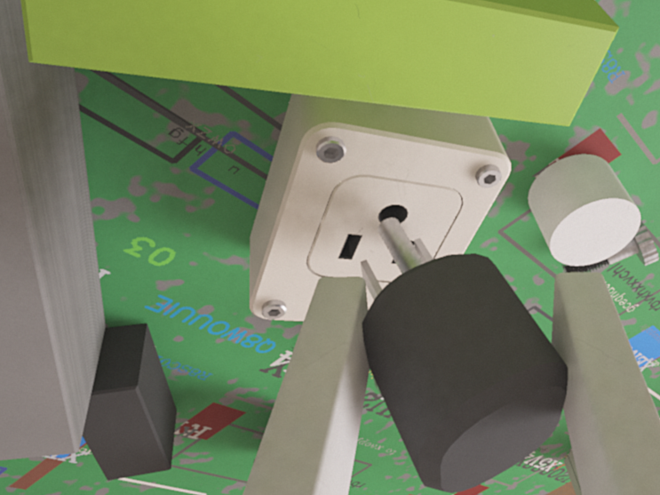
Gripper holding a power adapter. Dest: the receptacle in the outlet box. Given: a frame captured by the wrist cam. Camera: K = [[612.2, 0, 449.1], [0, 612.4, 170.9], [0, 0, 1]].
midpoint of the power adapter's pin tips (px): (389, 242)
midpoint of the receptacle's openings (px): (384, 234)
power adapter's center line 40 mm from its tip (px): (481, 402)
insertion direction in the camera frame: [-0.23, -0.65, 0.72]
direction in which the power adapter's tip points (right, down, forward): [-0.46, -0.62, 0.64]
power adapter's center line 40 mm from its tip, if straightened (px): (427, 417)
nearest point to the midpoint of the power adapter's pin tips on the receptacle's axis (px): (387, 247)

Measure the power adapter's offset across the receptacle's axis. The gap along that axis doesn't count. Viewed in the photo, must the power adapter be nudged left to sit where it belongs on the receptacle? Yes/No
Yes

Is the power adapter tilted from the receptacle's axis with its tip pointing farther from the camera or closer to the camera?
closer

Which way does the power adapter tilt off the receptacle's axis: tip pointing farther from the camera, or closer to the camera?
closer

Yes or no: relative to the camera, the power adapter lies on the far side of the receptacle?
No

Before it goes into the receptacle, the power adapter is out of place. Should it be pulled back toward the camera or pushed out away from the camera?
Pushed out

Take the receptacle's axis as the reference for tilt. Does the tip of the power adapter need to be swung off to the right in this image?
Yes.

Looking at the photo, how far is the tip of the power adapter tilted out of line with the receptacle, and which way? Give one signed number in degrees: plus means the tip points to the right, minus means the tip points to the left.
-14°

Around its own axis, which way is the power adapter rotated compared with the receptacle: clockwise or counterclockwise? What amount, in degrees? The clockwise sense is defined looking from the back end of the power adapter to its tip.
counterclockwise, 24 deg

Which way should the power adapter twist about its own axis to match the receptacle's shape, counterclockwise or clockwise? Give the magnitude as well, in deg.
clockwise, 24 deg
